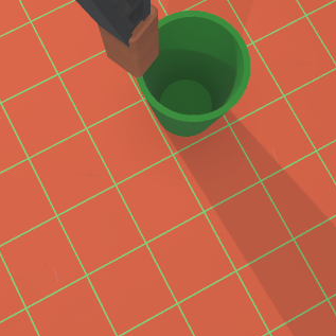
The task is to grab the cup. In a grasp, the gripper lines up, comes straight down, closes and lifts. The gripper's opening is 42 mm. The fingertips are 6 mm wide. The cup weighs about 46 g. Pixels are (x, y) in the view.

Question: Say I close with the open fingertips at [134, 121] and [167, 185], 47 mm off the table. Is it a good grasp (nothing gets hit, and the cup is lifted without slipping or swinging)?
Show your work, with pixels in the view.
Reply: Way in: clear.
Between the pads: nothing. They close 5 mm to the side of it.
Answer: No.
